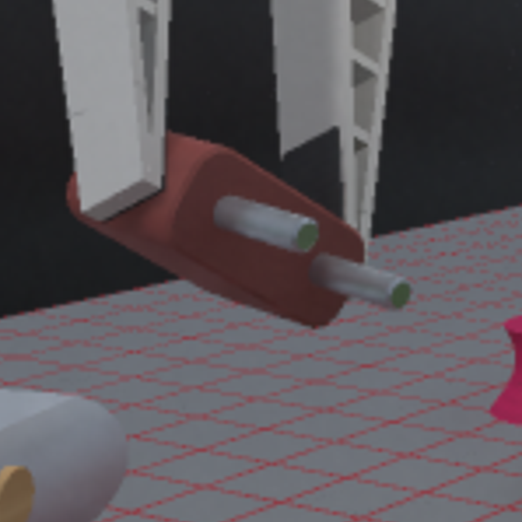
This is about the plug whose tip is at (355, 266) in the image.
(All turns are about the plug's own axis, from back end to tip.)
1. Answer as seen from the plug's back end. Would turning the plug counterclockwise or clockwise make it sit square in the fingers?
Clockwise
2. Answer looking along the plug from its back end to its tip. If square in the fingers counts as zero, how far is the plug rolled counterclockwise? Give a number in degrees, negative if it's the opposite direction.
3
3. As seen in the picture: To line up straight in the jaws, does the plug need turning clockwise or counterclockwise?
Counterclockwise
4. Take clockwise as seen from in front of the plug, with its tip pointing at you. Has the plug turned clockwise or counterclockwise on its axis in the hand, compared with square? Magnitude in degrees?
3° clockwise
